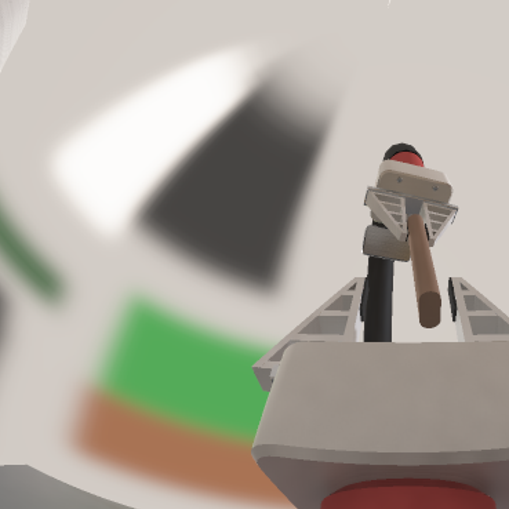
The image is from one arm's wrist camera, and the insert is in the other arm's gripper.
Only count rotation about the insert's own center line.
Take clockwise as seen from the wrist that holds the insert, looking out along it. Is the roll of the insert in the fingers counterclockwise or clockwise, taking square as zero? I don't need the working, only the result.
Clockwise
